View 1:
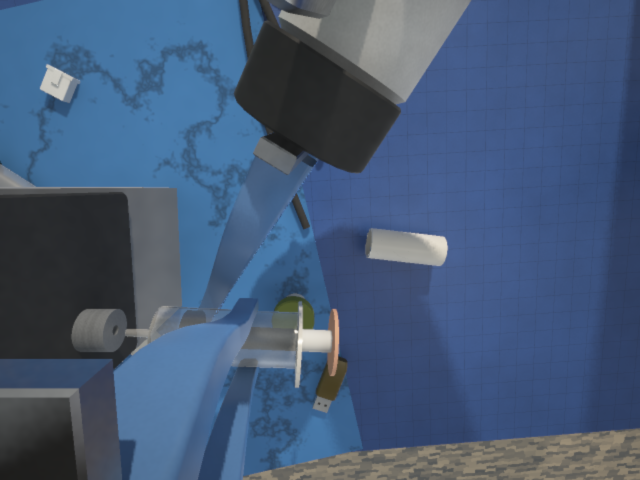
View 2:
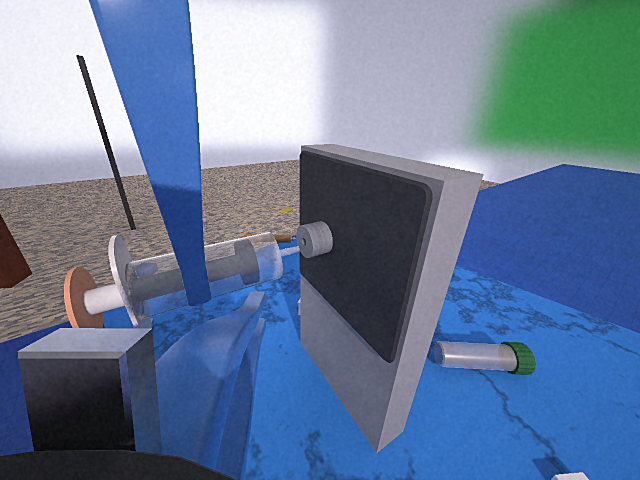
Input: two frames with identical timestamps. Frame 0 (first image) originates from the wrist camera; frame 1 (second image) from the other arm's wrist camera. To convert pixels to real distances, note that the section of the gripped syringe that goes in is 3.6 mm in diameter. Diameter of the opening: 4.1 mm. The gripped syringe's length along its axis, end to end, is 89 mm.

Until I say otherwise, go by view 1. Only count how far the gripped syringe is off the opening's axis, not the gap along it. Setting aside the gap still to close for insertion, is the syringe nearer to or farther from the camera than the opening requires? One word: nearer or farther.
farther

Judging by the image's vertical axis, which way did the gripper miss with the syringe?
Down

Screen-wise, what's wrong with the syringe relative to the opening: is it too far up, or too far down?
It's too far down on the screen.

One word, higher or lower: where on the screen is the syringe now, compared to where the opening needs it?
lower

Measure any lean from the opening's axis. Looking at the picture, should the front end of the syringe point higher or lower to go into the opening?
lower

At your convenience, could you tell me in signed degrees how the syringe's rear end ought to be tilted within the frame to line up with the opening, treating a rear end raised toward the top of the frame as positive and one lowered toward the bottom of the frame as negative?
+2°

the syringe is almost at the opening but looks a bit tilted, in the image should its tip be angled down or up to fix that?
its tip should be angled down.

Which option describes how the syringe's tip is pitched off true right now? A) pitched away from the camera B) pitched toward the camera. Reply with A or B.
B
